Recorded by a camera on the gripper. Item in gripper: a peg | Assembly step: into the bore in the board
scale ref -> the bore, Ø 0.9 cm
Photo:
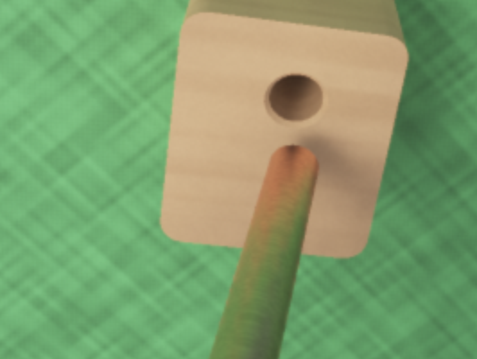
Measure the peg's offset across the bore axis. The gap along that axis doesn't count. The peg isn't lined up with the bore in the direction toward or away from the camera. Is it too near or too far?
Too far
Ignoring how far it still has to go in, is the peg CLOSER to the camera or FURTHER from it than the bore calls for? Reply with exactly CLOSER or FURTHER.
FURTHER
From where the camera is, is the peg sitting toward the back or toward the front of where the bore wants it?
back
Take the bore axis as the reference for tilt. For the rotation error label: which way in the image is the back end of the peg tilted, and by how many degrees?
Left, 8.5°
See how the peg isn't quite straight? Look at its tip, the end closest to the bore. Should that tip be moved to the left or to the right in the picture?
Left
